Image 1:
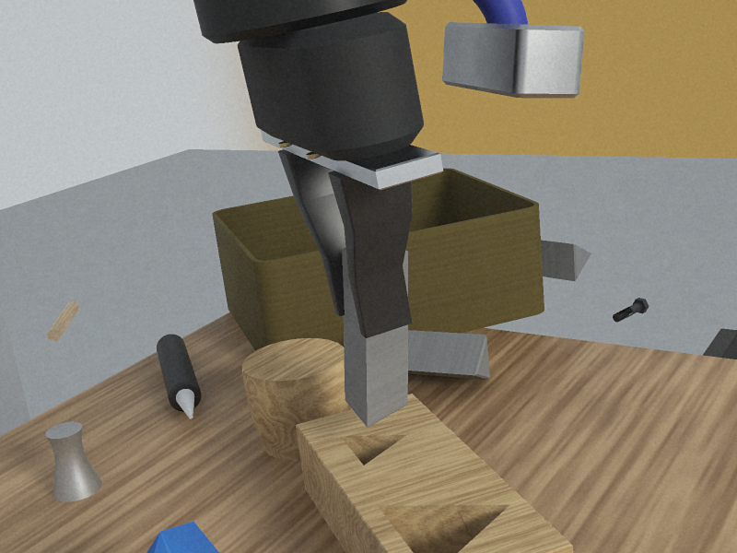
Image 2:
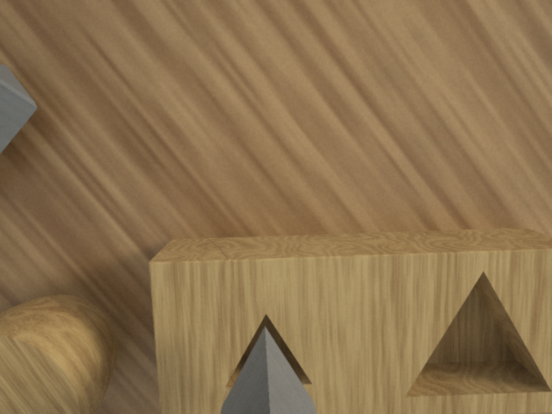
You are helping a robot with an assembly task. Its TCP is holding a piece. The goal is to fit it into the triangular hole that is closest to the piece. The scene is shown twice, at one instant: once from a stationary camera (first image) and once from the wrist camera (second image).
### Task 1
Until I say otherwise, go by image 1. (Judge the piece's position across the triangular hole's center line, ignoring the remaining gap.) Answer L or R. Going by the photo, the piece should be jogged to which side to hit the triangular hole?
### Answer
L
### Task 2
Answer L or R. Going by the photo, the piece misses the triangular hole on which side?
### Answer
R
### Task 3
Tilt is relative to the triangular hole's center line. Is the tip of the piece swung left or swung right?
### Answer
It's swung left.
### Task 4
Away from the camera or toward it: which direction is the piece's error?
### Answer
Away from the camera.
